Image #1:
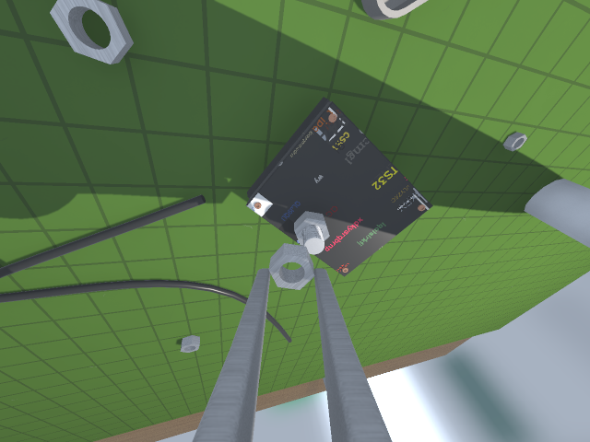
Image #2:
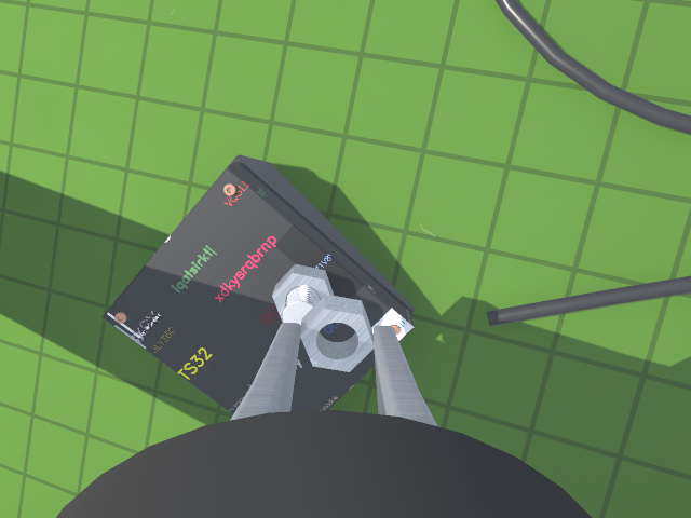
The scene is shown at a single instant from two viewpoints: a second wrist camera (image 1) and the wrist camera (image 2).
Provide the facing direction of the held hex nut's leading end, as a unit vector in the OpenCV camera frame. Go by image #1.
[0.01, -0.39, 0.92]
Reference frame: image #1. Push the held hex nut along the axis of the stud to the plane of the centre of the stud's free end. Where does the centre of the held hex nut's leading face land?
[292, 249]
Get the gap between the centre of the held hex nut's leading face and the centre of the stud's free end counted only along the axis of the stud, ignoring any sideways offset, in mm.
9
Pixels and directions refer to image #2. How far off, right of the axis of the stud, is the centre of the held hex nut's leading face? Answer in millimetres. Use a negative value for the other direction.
12
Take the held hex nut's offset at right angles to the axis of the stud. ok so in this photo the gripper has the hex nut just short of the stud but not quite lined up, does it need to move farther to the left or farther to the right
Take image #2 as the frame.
farther to the left
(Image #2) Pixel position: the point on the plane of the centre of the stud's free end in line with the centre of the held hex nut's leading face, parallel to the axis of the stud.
[337, 312]
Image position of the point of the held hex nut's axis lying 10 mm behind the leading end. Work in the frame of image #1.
[291, 272]
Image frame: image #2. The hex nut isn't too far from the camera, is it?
No, it isn't.
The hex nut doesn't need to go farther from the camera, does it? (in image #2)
Yes, it does.
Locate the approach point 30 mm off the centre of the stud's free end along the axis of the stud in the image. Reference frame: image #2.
[291, 363]
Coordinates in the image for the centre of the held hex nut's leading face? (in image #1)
[292, 260]
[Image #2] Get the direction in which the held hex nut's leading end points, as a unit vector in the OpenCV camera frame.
[-0.01, -0.36, 0.93]
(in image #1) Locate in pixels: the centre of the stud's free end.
[314, 246]
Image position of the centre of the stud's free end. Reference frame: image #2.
[300, 317]
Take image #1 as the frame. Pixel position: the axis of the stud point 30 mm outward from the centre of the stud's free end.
[320, 286]
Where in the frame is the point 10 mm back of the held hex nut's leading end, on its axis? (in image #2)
[337, 340]
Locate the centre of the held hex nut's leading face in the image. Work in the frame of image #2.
[337, 324]
